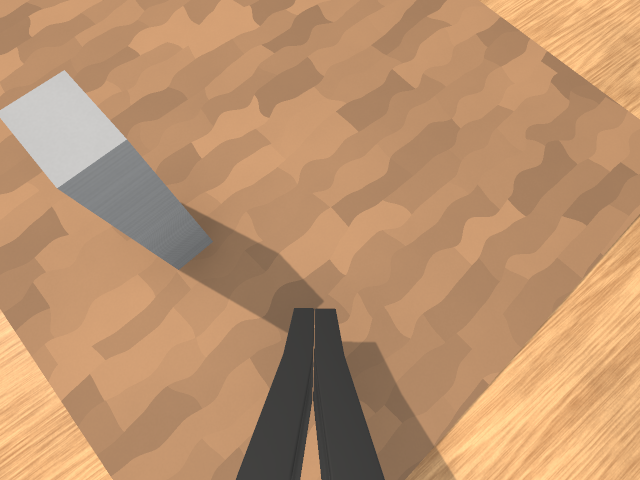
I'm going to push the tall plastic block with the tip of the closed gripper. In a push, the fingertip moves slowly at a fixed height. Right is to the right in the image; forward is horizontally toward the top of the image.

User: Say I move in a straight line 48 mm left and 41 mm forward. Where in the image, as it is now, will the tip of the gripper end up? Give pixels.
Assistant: (189, 222)

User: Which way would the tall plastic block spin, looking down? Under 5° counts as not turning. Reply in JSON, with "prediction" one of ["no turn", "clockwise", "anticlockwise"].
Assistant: {"prediction": "anticlockwise"}

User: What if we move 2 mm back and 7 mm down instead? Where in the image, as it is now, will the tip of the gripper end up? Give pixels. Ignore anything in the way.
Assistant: (314, 339)
